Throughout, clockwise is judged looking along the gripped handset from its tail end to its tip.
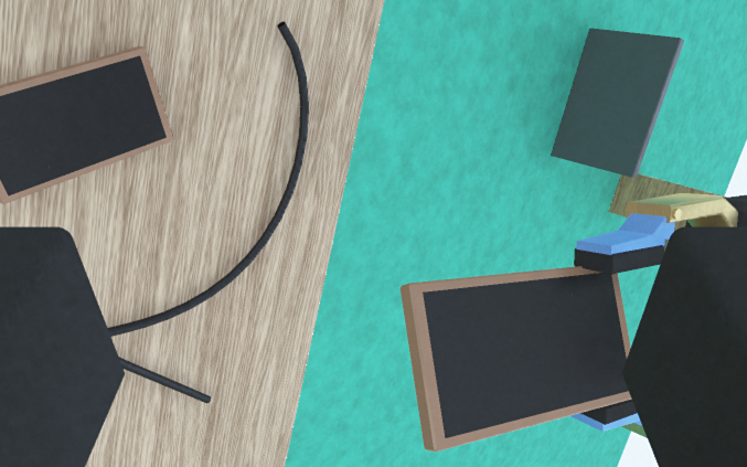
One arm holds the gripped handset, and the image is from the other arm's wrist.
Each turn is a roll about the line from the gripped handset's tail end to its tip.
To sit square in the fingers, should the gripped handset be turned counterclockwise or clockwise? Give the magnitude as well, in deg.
19° counterclockwise
